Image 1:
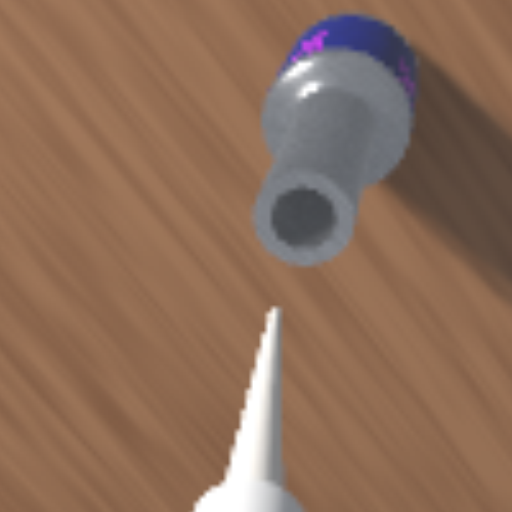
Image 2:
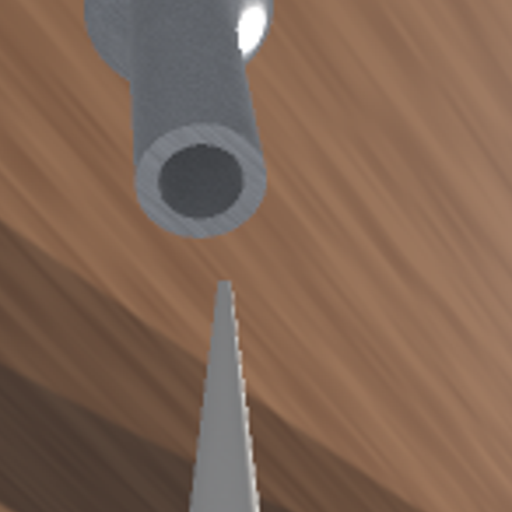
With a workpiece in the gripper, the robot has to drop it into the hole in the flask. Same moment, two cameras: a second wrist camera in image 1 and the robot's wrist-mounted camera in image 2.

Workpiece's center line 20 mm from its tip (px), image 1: (266, 384)
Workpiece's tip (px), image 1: (275, 312)
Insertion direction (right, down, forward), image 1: [0.08, -0.59, 0.80]
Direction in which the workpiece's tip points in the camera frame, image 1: [0.00, -0.63, 0.78]

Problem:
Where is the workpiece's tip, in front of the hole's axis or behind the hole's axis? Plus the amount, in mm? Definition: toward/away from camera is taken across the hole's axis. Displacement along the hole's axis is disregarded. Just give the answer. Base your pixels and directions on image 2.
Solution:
3.4 mm in front
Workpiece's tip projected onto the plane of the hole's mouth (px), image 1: (299, 239)
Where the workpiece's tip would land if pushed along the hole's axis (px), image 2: (206, 157)
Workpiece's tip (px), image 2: (224, 285)
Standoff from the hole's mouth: 28.0 mm

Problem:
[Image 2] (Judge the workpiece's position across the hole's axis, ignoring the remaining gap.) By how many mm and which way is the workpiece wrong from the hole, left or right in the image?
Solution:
1.1 mm right
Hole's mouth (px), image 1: (303, 218)
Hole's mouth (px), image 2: (201, 182)
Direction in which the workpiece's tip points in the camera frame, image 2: [0.00, -0.50, 0.87]
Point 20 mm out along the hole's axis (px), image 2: (212, 271)
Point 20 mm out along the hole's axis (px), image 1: (287, 267)

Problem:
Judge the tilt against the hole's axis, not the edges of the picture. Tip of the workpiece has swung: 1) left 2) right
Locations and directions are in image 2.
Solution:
2

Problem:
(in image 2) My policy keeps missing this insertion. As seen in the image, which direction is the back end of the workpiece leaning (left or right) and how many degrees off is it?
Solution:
Left, 4.1 degrees

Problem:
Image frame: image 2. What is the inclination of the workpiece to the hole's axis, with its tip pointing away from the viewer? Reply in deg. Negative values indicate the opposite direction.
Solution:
3.0

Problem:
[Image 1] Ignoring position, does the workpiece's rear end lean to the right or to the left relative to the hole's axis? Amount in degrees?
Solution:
5.0° right

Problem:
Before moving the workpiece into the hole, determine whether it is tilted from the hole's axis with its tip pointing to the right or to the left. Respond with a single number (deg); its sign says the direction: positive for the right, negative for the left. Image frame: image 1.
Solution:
-5.0
